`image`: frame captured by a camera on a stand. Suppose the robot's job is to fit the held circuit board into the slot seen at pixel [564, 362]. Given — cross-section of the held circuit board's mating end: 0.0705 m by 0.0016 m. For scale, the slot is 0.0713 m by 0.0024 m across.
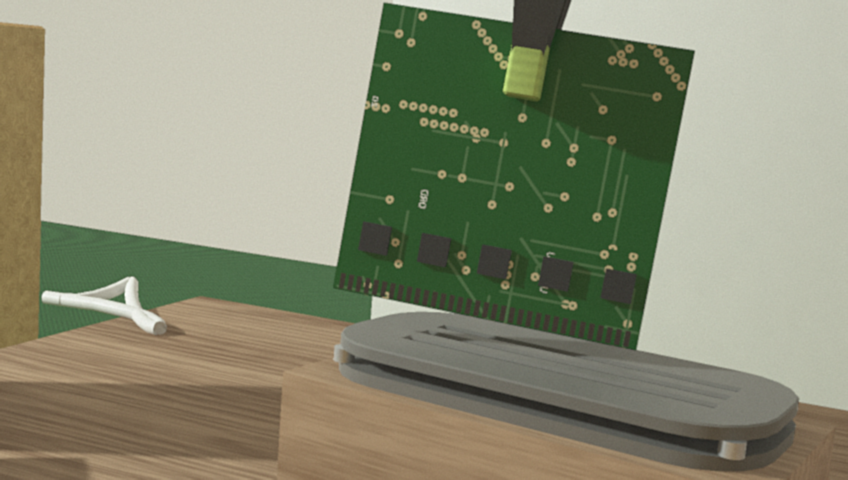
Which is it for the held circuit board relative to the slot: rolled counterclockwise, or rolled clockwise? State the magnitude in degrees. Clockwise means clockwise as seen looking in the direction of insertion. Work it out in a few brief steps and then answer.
Across its bottom, its midline runs from (339, 289) to (630, 349)
Matched to the slot, that would run from (360, 287) to (619, 354)
So it's rolled about 20° counterclockwise
=> Counterclockwise, 20 degrees
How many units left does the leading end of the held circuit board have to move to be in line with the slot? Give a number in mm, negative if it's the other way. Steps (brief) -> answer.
Bottom at (481, 318), slot at (564, 362)
Gap along the axis ≈ 5.9 mm
Pushed straight in, it lands at (478, 343)
Its miss has a component of 86.9 px left
Scale that way ≈ 4.51 px/mm
Offset = 86.9 / 4.51 = 19.3 mm
=> -19.3
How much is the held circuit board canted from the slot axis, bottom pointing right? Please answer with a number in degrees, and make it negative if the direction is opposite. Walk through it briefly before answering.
Bottom at (481, 318)
50 mm back along its center line: (521, 100)
If it were straight, that would be at (499, 96)
The difference has a component of 21.5 px right
At about 4.51 px/mm, that's 21.5 / 4.51 = 4.8 mm
Its top leans asin(4.8 / 50) = 6° that way, so its bottom points left
=> -6
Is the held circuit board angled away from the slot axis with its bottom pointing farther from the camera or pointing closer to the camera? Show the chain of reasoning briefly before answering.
If it were straight, the held circuit board would be seen about 78° from end-on
It's seen about 83° from end-on
Its top leans 83 - 78 = 5° farther from the camera, so its bottom points closer to the camera
=> Closer
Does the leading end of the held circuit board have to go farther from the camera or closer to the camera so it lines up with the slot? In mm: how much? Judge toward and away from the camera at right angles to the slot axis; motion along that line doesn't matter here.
Closer, 8.9 mm
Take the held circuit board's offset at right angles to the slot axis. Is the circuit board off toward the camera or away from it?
away
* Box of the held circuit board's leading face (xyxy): [338, 289, 630, 349]
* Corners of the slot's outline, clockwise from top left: (425, 333), (431, 331), (724, 395), (720, 397)
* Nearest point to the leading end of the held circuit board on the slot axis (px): (567, 335)
